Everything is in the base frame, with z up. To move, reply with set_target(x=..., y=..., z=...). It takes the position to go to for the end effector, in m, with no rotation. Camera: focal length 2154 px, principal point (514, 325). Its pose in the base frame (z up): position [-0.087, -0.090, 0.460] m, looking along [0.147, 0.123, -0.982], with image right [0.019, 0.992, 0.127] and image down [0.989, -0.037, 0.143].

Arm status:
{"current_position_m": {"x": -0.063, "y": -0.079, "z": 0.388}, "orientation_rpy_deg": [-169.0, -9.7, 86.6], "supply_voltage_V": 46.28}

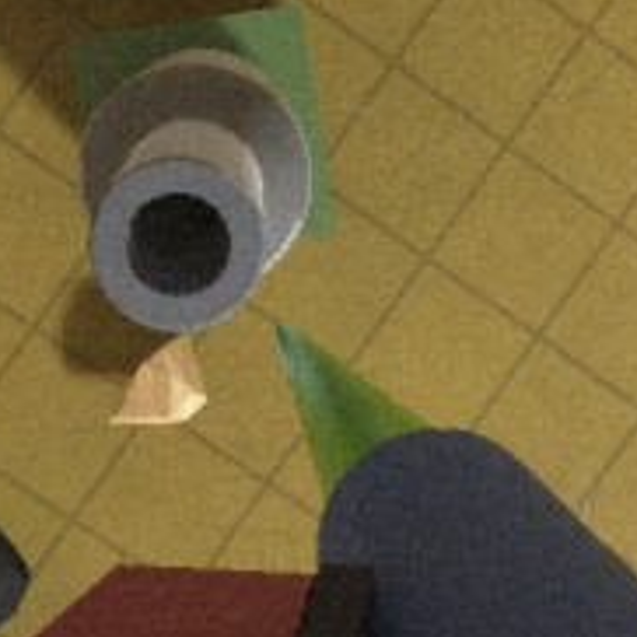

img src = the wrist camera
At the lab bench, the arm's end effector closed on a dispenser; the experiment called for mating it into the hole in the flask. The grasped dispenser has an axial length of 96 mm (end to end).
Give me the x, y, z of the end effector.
{"x": -0.063, "y": -0.079, "z": 0.388}
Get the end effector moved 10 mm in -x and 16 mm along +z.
set_target(x=-0.073, y=-0.079, z=0.404)
